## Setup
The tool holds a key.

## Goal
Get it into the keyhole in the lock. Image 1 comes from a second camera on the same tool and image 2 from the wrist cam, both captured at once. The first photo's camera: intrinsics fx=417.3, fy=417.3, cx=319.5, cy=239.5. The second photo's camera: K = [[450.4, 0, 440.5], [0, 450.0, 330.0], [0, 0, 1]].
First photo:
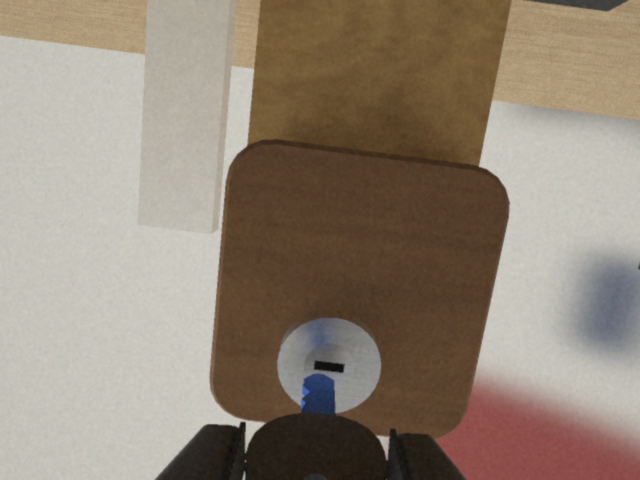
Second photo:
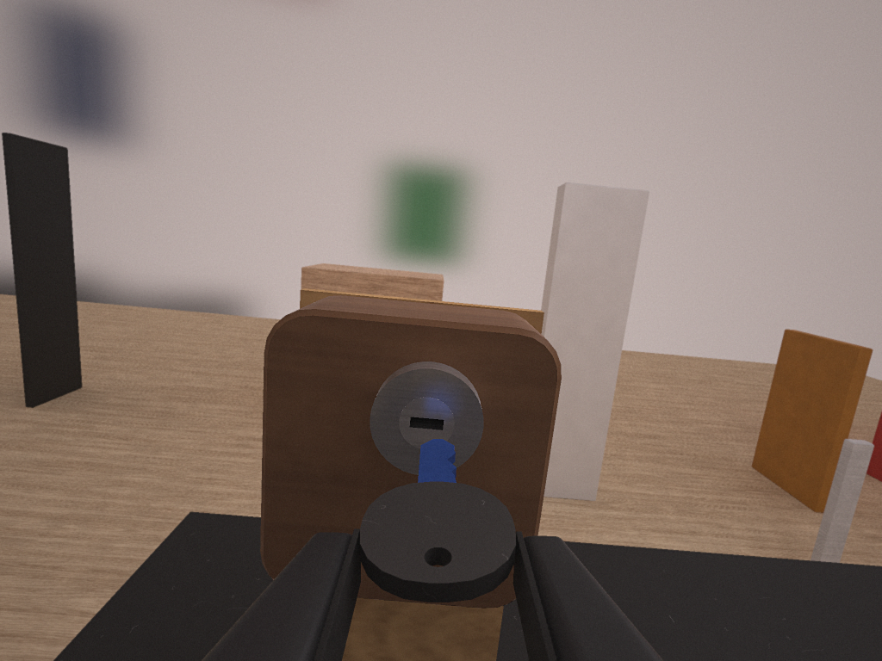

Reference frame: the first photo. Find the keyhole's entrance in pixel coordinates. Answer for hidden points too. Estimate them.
(329, 366)
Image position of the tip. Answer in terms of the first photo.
(318, 377)
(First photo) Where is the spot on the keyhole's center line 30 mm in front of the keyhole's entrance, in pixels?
(331, 440)
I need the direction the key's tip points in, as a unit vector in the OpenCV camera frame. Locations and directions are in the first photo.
[0.01, -0.15, 0.99]
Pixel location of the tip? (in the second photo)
(437, 443)
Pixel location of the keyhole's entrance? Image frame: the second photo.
(426, 423)
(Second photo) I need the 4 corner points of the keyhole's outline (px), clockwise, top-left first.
(410, 416), (443, 419), (442, 430), (409, 427)
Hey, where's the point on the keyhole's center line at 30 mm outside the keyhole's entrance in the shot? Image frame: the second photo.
(420, 489)
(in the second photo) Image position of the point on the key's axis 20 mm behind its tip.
(437, 494)
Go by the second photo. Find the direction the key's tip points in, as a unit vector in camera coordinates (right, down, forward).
[-0.01, -0.23, 0.97]
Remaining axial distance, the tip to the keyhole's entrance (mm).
8.2 mm
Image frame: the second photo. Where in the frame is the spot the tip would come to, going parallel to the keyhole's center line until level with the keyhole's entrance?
(438, 428)
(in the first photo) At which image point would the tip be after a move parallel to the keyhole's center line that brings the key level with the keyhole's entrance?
(318, 361)
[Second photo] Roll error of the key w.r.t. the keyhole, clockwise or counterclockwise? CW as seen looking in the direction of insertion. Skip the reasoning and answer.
Counterclockwise
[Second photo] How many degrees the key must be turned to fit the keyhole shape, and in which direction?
4° clockwise
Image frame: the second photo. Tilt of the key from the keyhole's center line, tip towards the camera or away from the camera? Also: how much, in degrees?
2° towards
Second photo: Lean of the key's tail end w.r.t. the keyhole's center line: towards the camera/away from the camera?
Away
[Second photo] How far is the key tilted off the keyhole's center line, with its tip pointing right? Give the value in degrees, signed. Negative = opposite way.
-1
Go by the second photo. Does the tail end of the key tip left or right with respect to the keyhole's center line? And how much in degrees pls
1° right
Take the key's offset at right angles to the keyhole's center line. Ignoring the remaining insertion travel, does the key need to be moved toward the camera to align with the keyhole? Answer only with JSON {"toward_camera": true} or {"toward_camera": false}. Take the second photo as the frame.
{"toward_camera": true}
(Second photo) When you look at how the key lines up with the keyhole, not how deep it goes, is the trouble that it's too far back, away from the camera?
Yes
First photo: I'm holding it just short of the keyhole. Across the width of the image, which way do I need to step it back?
To the right.
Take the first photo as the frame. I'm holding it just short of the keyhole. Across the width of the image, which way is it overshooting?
To the left.
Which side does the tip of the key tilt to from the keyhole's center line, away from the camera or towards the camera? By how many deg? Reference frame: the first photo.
2° away
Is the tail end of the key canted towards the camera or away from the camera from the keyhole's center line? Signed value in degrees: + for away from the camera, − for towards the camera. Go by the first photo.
-2
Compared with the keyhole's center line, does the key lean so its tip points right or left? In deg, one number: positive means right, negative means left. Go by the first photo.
0
